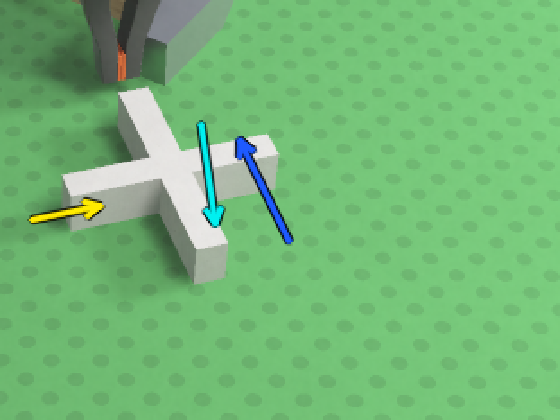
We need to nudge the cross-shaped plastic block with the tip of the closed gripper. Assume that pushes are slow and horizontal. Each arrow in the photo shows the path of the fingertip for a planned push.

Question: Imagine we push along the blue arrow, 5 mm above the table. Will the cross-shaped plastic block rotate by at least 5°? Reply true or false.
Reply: true

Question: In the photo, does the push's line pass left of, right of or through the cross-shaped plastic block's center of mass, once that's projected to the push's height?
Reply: Right of it

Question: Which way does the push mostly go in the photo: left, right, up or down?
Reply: up

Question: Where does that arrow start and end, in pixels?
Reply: From [289, 240] to [239, 140]
